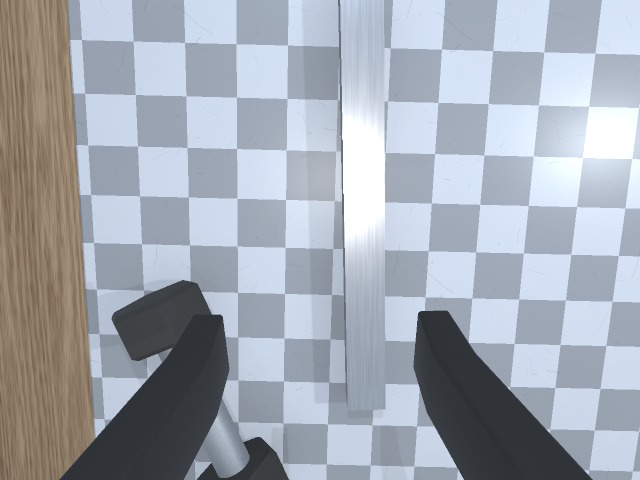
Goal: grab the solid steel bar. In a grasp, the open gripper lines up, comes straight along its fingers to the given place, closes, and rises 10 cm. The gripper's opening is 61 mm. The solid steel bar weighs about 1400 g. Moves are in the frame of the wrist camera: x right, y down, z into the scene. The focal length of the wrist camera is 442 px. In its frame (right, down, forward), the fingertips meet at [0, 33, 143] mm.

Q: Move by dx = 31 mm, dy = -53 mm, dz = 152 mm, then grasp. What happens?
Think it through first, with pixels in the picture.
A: Open fingertips: [321, 210] and [412, 208]
Their height above the table: 10 mm
Way in: clear.
The fingers overlap it by 18 mm from their tips.
Width at the pads: 25 mm
Once gripped, the pads press on it head-on.
Weight: about 1400 g
Center of mass: [362, 211]
The pads can hold that.
Answer: It's held firmly, and lifts cleanly.
